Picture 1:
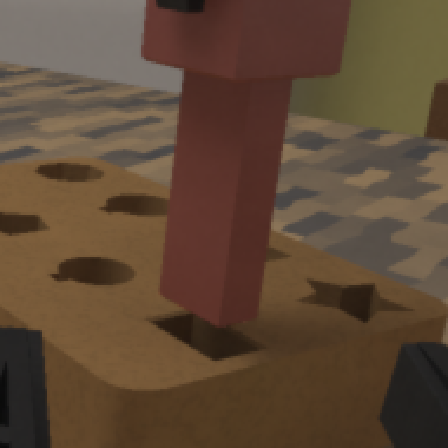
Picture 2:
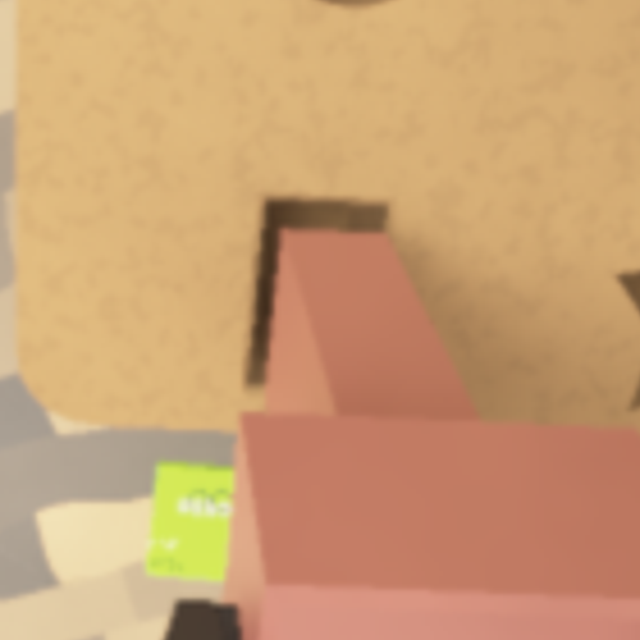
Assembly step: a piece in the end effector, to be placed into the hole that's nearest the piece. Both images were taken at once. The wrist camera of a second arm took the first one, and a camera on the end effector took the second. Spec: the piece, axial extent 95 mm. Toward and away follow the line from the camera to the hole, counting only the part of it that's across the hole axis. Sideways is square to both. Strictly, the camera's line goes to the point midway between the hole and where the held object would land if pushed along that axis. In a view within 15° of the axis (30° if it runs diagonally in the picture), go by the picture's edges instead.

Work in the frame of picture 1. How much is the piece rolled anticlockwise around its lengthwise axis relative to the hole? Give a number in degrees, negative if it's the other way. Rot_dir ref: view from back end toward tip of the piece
0.0
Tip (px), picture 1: [206, 307]
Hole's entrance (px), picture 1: [204, 332]
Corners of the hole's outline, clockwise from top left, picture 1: [148, 319], [194, 309], [263, 347], [214, 359]
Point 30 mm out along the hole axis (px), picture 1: [217, 231]
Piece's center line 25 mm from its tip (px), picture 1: [217, 221]
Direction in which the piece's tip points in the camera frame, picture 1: [-0.04, 0.94, 0.35]
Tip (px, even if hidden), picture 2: [323, 317]
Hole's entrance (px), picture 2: [316, 300]
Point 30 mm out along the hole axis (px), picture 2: [344, 389]
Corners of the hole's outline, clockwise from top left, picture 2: [265, 200], [390, 206], [363, 393], [247, 388]
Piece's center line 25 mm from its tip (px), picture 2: [348, 395]
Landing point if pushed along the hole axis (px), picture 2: [316, 297]
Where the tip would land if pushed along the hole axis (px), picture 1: [203, 332]
